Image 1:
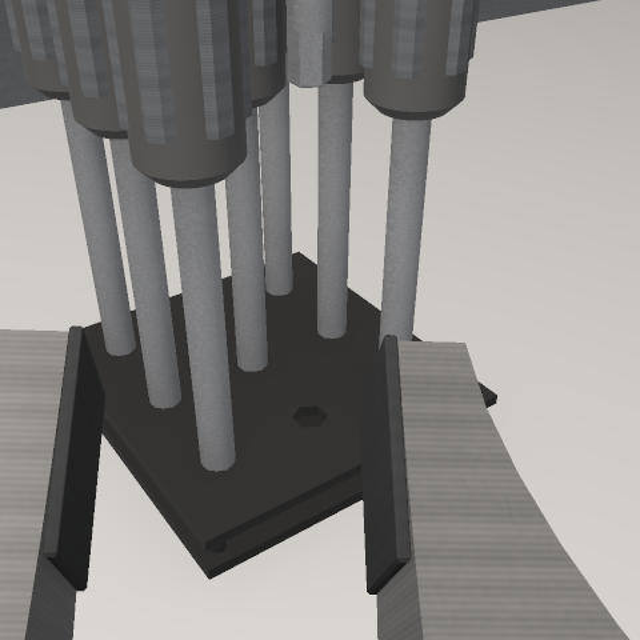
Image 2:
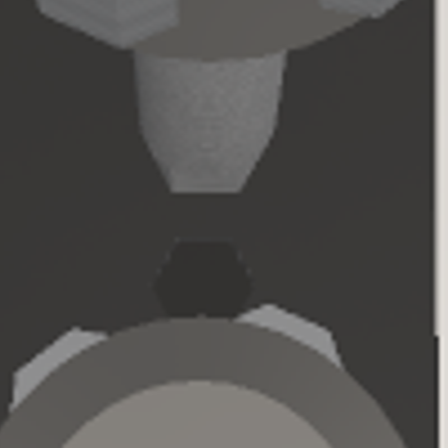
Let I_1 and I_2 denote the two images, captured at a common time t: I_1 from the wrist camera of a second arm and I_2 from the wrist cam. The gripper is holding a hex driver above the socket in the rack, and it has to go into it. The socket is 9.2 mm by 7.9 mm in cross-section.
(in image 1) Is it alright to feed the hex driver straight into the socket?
Yes. It's lined up and straight, so guide it straight in.
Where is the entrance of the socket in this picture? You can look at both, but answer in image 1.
x=310, y=416
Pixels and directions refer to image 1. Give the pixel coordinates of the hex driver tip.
x=309, y=82
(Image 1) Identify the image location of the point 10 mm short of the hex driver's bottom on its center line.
x=309, y=28
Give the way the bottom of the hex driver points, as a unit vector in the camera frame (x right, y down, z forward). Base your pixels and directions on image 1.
[0.02, 0.80, 0.60]
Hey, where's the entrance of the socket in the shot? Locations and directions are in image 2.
x=203, y=284
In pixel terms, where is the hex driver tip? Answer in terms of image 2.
x=207, y=133
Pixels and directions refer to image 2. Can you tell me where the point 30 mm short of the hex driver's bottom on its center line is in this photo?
x=209, y=47
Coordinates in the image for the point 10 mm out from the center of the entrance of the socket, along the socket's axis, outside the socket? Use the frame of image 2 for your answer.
x=203, y=270
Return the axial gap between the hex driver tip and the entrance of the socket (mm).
85.2 mm
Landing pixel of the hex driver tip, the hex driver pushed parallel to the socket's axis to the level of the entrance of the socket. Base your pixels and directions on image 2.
x=203, y=284
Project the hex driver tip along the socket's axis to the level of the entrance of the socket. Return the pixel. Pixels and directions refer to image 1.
x=310, y=416
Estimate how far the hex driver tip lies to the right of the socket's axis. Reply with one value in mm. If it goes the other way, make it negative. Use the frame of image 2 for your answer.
0.0
